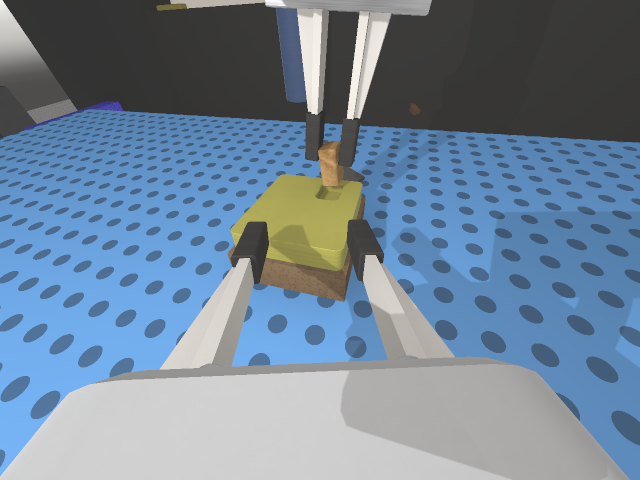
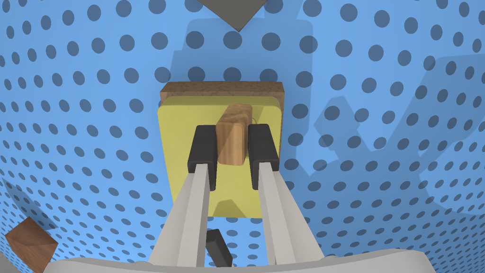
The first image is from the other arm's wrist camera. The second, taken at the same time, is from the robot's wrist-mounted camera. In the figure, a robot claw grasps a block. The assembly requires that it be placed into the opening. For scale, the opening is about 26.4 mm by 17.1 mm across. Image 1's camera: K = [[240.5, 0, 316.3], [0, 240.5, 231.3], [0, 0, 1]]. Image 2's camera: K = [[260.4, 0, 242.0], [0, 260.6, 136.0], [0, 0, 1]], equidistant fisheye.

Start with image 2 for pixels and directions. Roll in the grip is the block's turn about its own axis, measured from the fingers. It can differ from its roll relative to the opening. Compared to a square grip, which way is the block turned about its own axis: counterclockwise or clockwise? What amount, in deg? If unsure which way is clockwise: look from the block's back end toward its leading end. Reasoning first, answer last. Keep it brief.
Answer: Across its leading end, its midline runs from [230, 121] to [250, 122]
Square in the fingers, that would run from [230, 121] to [250, 122]
So it's rolled about 0°
Final answer: 0°

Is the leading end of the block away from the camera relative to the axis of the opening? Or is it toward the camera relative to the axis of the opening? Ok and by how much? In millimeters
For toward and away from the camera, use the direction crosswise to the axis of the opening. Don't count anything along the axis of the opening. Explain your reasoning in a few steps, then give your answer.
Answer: Image 2: leading end at [240, 121], opening at [240, 138]
Image 1: leading end at [333, 180], opening at [330, 190]
Let g be the gap along the axis, d the offset away from image 2's camera, and s the offset to the right in image 2
s ≈ -1.1 mm
In image 2 it looks -9.0 mm out along the axis: 0.47 g + 0.88 d + 0.01 s = -9.0
In image 1 it looks 7.9 mm out along the axis: 0.88 g - 0.45 d - 0.15 s = 7.9
Solving: g = 2.8 mm, d = -11.7 mm
Final answer: 11.7 mm toward

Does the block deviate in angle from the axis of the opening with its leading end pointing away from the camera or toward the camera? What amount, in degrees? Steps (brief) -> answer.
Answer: Leading end at [240, 121]
20 mm back along its center line: [233, 137]
If it were straight, that would be at [238, 138]
The difference has a component of 0.3 px toward the camera
At about 1.8 px/mm, that's 0.3 / 1.8 = 0.2 mm
Its back end leans asin(0.2 / 20) = 1° that way, so its leading end points away from the camera
Final answer: 1° away

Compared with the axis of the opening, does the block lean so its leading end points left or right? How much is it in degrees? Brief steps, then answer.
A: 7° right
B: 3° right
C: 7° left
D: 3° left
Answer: Leading end at [240, 121]
20 mm back along its center line: [233, 137]
If it were straight, that would be at [238, 138]
The difference has a component of 5.4 px left
At about 2.04 px/mm, that's 5.4 / 2.04 = 2.6 mm
Its back end leans asin(2.6 / 20) = 7° that way, so its leading end points right
Final answer: A

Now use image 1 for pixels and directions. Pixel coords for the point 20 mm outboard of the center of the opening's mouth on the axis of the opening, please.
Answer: [330, 166]

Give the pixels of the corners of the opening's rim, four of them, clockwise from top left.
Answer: [323, 182], [344, 184], [337, 200], [314, 197]

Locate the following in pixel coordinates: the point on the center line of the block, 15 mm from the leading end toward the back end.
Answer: [331, 162]

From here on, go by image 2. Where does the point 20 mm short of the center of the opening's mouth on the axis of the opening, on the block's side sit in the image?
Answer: [239, 156]

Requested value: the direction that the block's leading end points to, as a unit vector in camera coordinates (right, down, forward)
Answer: [0.17, -0.44, 0.88]

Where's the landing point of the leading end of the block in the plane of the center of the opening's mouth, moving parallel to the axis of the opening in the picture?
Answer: [240, 119]

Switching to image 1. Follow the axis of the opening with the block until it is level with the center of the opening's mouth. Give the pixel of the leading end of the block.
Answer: [333, 183]

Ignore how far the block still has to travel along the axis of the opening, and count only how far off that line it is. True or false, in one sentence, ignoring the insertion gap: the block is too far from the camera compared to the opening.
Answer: True, it is too far from the camera.
